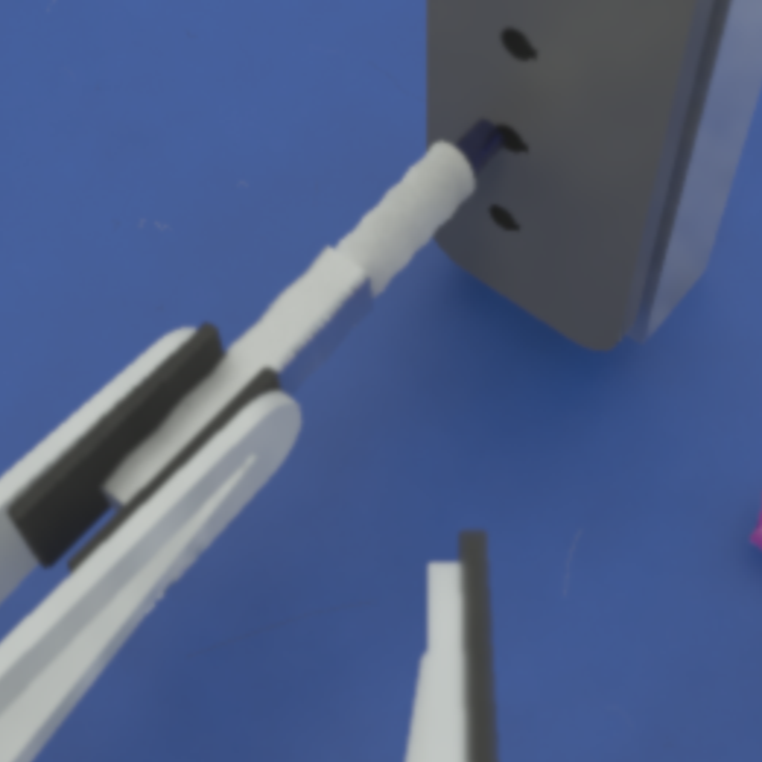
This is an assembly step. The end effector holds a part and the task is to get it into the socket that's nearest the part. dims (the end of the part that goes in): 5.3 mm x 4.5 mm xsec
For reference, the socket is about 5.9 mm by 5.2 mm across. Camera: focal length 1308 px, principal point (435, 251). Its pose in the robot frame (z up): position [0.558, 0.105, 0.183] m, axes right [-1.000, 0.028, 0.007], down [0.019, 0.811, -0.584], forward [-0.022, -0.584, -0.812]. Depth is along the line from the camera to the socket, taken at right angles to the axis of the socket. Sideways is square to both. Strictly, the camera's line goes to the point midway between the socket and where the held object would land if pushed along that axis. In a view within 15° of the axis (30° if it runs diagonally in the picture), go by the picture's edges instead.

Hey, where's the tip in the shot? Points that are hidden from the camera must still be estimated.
(489, 130)
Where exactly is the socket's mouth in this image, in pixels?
(509, 138)
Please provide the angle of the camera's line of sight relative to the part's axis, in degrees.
59°
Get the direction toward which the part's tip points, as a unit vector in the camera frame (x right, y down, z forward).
[0.61, -0.67, 0.42]
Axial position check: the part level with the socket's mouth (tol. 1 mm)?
yes
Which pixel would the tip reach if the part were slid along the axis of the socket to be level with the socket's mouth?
(490, 129)
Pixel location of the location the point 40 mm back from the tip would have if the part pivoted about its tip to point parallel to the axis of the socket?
(299, 315)
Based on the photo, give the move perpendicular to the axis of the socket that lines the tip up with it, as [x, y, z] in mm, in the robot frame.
[-2.5, 2.1, 0.5]
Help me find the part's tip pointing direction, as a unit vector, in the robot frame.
[-0.63, -0.77, 0.05]
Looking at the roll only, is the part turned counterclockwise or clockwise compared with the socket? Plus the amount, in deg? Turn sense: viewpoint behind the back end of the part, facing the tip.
Hard to tell from this view: probably between 28° clockwise and 6° counterclockwise. A closer look or another angle would help.
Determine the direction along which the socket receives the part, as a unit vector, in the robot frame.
[-0.65, -0.76, 0.00]
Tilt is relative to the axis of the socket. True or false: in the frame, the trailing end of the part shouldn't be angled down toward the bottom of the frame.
True
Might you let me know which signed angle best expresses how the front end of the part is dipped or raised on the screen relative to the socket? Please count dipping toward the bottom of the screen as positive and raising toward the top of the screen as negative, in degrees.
-2°
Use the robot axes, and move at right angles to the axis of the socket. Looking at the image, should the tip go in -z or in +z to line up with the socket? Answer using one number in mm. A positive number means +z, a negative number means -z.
0.5
